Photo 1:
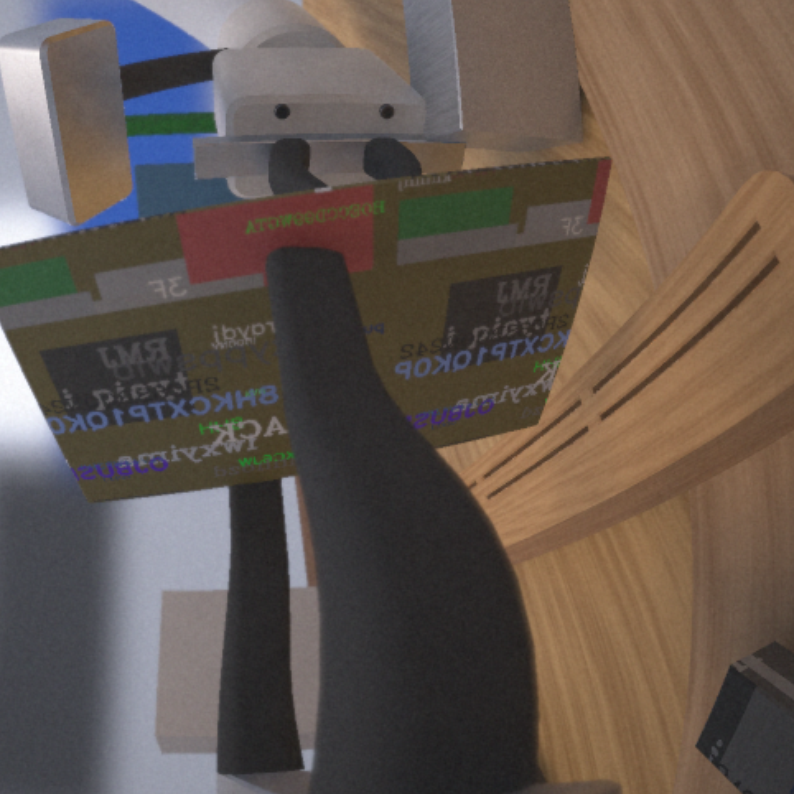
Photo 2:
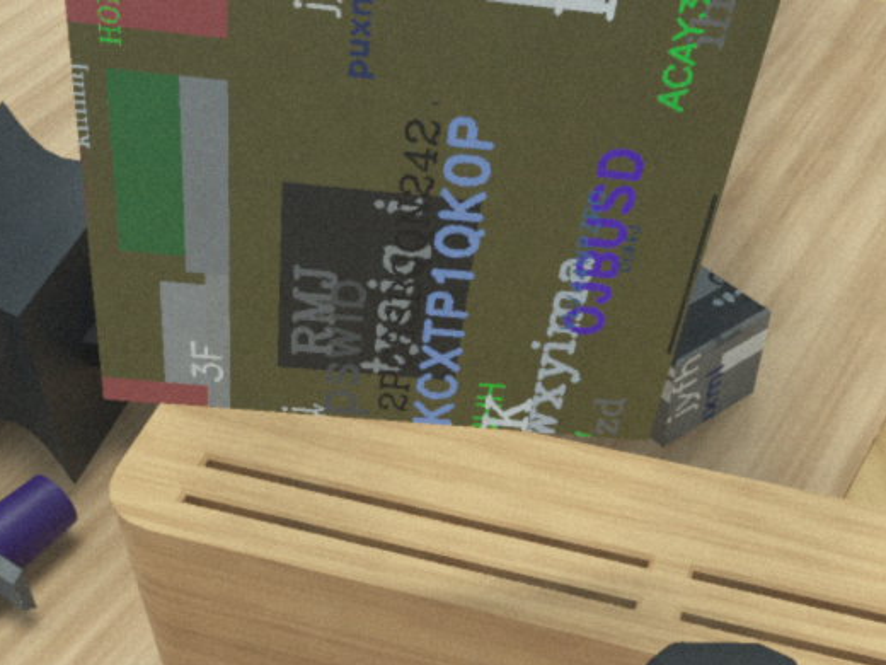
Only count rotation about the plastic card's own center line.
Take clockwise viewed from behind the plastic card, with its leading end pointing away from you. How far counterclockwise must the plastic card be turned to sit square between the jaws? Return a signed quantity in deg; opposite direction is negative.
-10
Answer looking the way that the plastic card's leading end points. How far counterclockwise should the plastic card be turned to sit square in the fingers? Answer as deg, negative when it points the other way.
-10
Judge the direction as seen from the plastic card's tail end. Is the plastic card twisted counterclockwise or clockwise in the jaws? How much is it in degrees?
Counterclockwise, 10°
